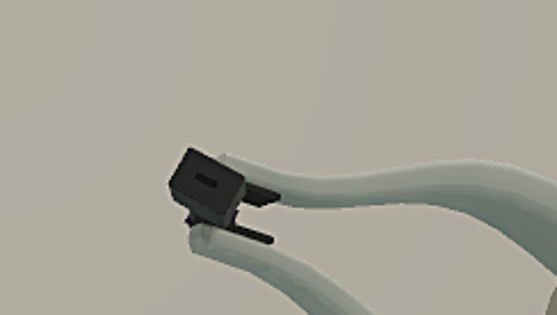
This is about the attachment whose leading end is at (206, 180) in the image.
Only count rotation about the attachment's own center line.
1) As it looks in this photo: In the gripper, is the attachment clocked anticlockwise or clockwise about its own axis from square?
clockwise
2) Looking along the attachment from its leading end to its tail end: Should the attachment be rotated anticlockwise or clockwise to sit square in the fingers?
anticlockwise
